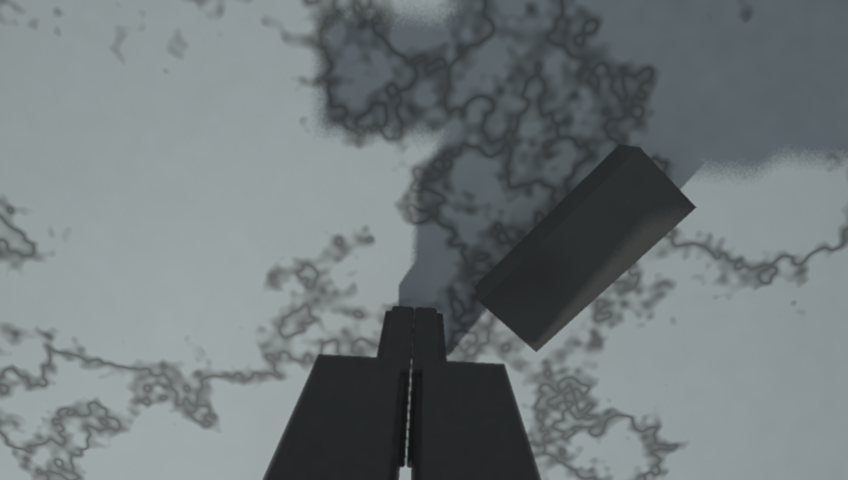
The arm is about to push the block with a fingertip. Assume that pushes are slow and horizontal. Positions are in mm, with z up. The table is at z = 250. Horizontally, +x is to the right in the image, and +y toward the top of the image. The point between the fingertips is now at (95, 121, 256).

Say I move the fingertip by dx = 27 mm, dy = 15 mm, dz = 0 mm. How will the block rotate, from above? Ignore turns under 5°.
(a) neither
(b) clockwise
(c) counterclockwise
a
